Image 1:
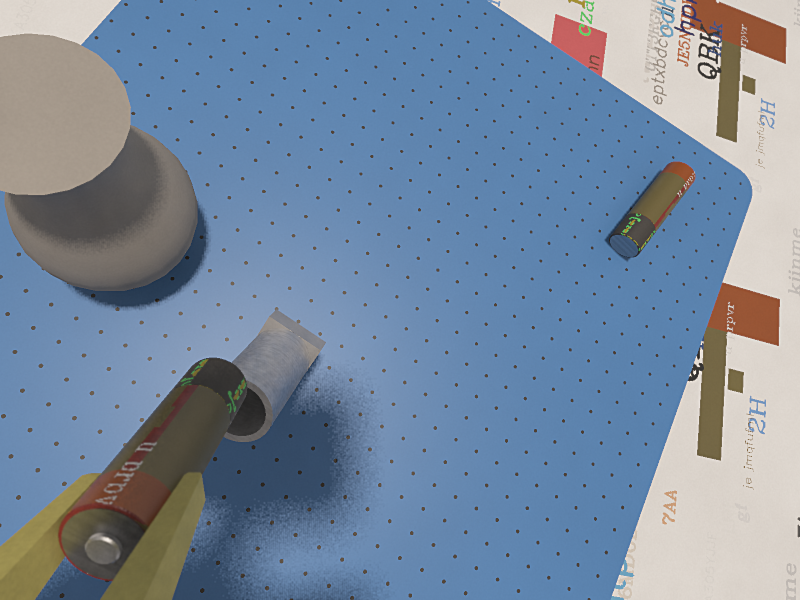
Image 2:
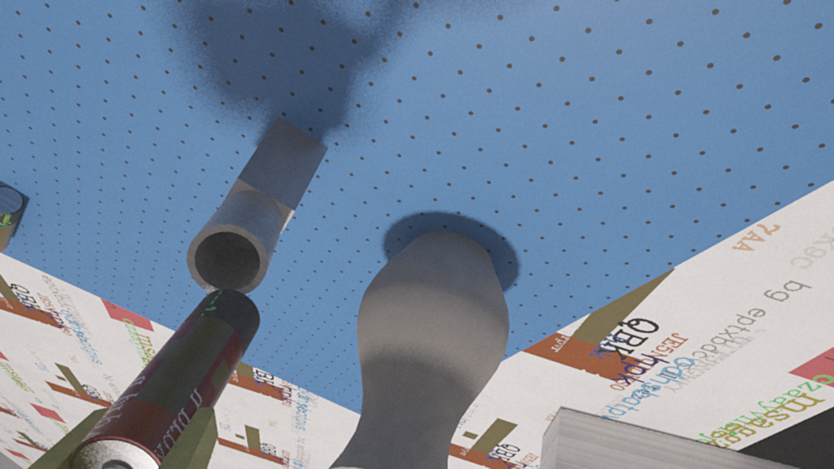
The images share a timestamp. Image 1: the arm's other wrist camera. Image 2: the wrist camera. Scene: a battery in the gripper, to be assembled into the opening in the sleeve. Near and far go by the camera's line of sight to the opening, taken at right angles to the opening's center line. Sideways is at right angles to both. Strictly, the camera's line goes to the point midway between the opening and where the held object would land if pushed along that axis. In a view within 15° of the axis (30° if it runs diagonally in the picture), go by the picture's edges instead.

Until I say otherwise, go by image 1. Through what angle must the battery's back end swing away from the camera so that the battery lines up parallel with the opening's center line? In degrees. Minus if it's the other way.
5

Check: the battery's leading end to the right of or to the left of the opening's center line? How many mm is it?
left, 7.7 mm

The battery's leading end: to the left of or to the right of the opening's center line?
left

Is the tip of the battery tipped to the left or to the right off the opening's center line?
left

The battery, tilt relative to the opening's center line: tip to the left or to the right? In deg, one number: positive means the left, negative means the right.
5

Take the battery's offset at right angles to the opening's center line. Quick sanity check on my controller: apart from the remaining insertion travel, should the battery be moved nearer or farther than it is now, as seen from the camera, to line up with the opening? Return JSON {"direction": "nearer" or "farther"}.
{"direction": "farther"}

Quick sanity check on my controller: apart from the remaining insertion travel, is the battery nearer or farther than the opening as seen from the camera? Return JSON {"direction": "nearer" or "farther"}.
{"direction": "nearer"}
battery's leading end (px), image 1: x=217, y=384
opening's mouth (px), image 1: x=237, y=410
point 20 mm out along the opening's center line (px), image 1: x=199, y=457
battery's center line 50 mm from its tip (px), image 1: x=106, y=545
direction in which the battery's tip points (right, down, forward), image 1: [0.01, -0.32, 0.95]
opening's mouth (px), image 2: x=227, y=261
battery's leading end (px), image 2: x=229, y=316
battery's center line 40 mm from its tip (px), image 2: x=149, y=431
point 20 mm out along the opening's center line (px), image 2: x=207, y=297
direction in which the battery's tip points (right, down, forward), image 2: [0.01, -0.32, 0.95]
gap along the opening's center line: 7.1 mm
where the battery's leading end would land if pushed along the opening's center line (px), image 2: x=235, y=303
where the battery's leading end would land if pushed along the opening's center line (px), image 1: x=229, y=371
